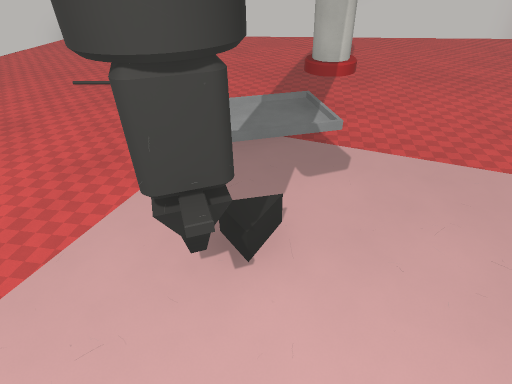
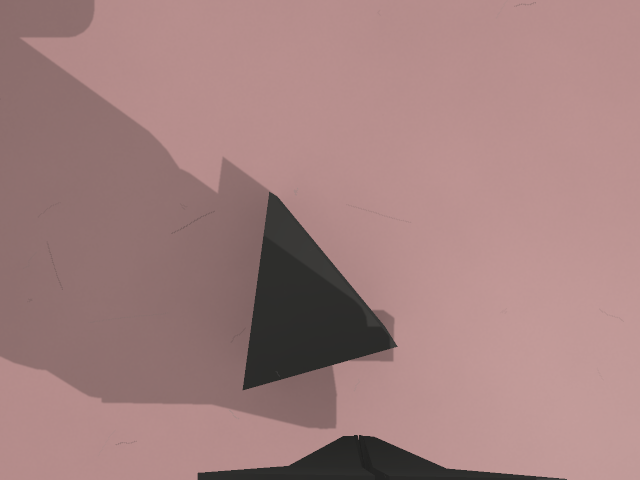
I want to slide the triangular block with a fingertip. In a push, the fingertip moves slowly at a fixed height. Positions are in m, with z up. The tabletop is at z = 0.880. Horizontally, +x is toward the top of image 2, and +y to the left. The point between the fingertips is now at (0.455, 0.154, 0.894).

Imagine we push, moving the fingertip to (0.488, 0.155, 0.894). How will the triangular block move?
It slides, and turns counterclockwise by about 20° (seen from above).
